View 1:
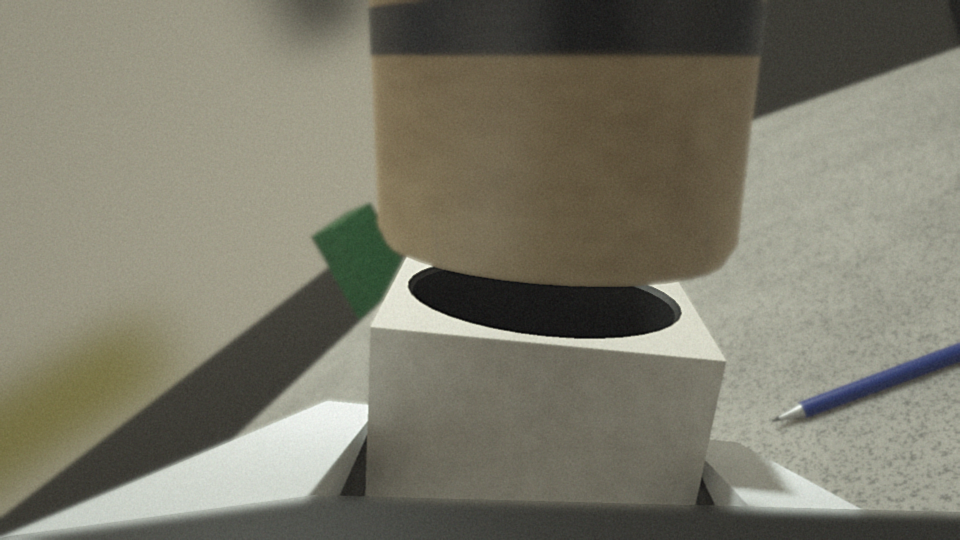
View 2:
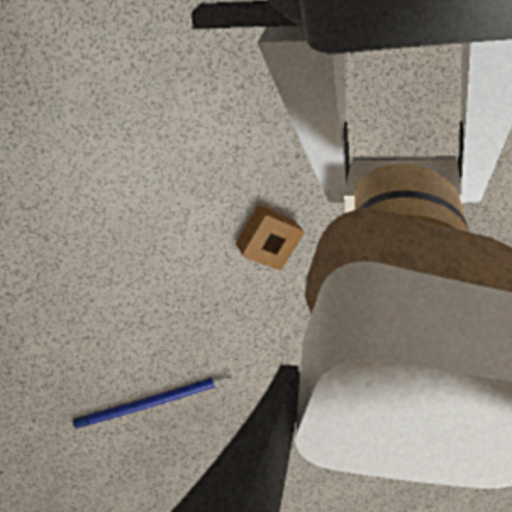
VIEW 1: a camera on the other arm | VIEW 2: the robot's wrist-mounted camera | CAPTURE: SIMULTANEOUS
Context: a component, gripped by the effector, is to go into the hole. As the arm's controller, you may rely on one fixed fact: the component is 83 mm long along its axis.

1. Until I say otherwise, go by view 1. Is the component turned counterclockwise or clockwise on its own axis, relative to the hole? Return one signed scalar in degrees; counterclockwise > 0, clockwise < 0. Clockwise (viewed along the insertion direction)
-20
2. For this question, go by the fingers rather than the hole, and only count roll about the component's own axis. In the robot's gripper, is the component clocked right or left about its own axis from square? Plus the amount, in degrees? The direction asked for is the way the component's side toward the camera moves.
Left, 20 deg
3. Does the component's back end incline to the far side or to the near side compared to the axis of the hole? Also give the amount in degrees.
Far side, 2 deg
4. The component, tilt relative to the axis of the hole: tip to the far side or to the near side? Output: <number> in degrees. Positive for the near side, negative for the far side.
2
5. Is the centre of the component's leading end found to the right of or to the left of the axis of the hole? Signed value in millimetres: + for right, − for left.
-0.2
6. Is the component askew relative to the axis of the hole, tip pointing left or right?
Right
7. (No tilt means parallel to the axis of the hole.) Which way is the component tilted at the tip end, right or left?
Right
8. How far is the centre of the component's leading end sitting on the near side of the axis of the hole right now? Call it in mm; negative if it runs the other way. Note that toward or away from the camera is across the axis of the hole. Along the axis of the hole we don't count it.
20.4
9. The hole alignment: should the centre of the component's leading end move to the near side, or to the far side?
Far side
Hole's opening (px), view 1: (543, 293)
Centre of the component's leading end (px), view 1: (547, 243)
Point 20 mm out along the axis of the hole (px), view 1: (562, 126)
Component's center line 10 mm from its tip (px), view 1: (550, 127)
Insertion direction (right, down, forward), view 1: [-0.08, 0.94, 0.33]
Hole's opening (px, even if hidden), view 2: (403, 234)
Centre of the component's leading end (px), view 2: (407, 198)
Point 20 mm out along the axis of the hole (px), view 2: (403, 271)
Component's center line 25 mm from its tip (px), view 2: (415, 249)
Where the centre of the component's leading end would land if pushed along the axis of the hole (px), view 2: (408, 177)
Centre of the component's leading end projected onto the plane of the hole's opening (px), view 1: (532, 370)
